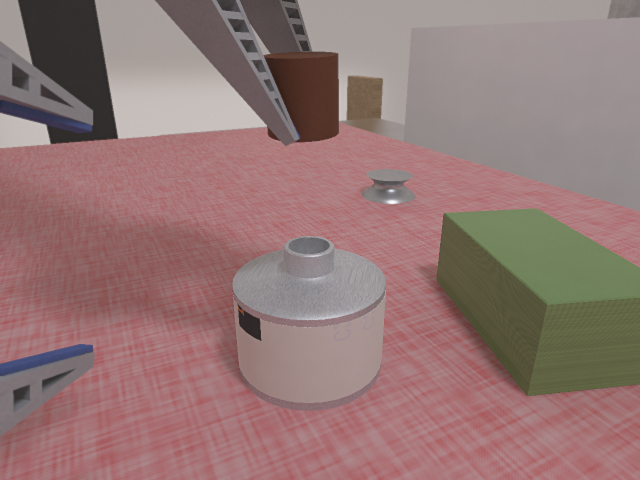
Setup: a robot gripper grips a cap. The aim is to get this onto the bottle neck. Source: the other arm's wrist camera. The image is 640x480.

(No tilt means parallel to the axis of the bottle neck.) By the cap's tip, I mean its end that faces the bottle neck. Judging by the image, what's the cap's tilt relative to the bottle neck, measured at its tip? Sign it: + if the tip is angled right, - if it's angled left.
2°
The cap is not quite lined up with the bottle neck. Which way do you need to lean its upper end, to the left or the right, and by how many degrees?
To the right, 2°
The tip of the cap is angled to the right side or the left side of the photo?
It is angled to the right side.
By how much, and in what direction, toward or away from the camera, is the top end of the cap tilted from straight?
3° toward the camera
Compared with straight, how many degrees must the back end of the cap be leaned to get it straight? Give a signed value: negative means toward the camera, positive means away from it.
+3°
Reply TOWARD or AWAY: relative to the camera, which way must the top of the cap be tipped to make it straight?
AWAY
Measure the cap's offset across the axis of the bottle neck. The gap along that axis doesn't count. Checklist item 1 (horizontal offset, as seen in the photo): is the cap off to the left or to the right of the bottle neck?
Left
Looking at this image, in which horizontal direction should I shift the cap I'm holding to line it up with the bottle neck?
To the right.
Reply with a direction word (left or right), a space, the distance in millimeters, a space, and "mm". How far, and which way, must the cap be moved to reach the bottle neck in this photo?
right 1.6 mm
